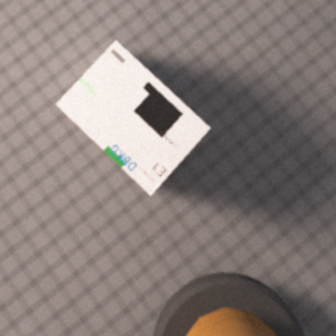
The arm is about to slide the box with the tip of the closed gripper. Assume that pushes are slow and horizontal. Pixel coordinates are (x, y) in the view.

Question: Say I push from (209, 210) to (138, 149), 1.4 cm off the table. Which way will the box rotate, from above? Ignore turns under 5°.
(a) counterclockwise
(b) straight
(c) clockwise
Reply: c
